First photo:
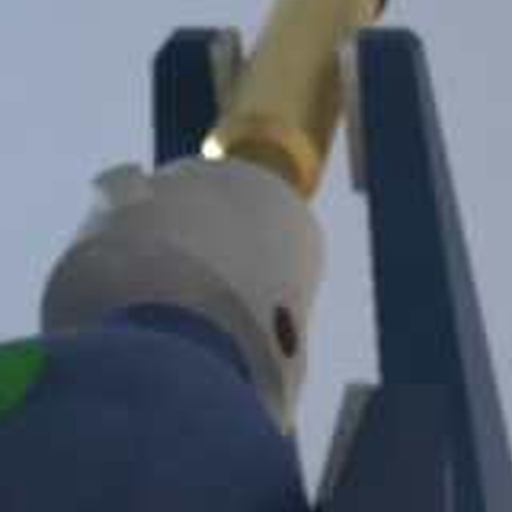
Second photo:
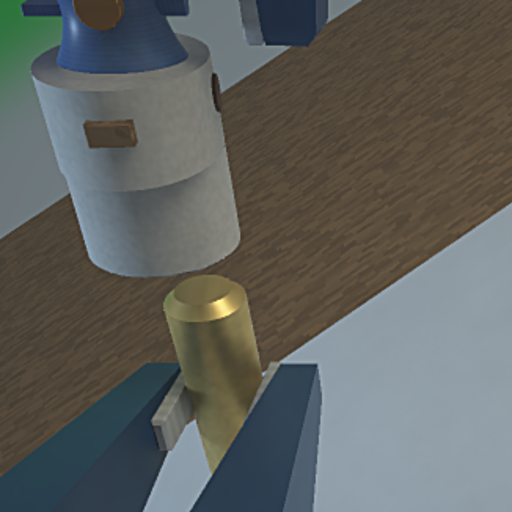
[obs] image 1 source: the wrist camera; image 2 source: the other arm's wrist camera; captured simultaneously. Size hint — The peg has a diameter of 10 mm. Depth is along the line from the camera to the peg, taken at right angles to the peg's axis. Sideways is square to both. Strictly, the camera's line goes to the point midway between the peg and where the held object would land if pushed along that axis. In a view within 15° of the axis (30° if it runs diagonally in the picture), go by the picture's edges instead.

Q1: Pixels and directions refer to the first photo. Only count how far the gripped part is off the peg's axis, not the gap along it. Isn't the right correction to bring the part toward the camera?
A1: Yes

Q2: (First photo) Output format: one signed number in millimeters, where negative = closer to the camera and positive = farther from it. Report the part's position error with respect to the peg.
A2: 3.1

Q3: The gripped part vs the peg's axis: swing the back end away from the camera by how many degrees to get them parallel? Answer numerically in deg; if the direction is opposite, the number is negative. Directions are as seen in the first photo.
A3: 3.1

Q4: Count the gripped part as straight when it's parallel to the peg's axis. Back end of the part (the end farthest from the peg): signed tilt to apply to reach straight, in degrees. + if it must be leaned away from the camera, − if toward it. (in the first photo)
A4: 3.1°
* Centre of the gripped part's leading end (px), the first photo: [225, 245]
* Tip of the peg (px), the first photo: [259, 173]
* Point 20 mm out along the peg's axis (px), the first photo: [210, 298]
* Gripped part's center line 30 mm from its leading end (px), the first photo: [132, 451]
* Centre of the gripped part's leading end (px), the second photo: [167, 244]
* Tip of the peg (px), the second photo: [202, 289]
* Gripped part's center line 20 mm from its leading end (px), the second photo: [125, 64]
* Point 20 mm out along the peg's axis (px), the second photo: [165, 133]
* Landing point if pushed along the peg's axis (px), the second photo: [181, 300]
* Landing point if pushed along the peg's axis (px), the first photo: [243, 200]
